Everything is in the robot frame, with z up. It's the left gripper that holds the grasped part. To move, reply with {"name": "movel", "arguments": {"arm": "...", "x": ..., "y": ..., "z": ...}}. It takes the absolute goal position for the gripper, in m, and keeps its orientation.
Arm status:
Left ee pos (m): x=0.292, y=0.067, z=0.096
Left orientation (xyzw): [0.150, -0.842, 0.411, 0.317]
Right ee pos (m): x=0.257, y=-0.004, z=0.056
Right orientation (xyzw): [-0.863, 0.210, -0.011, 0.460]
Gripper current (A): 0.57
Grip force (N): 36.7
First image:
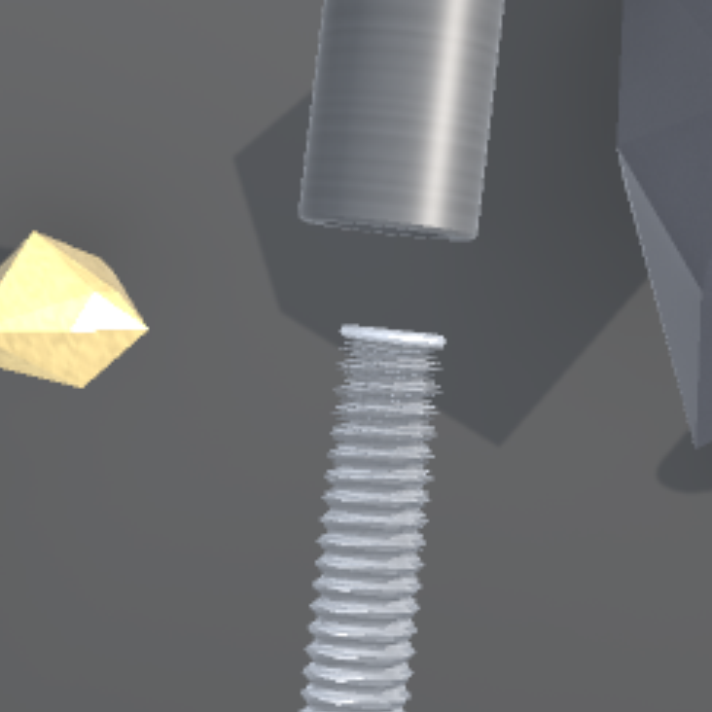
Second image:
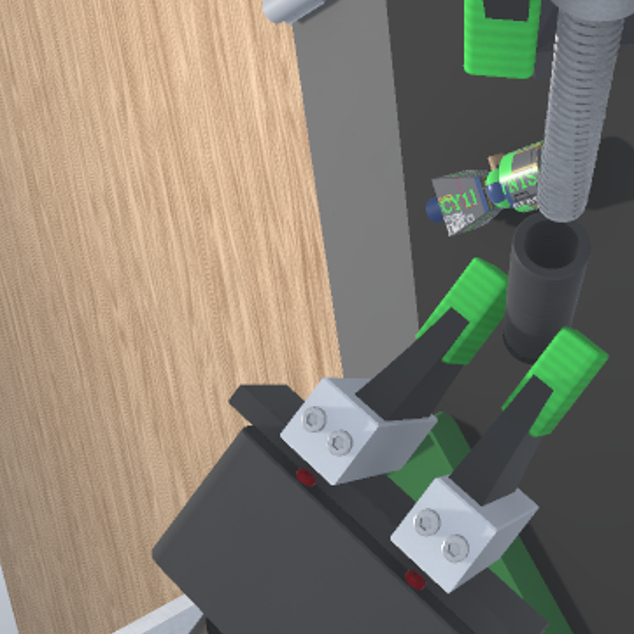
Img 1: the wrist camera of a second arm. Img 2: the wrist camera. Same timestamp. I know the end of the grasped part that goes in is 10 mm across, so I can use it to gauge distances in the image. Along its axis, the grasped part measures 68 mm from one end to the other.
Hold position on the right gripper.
{"name": "movel", "arguments": {"arm": "right", "x": 0.257, "y": -0.004, "z": 0.056}}
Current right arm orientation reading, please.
[-0.863, 0.210, -0.011, 0.460]
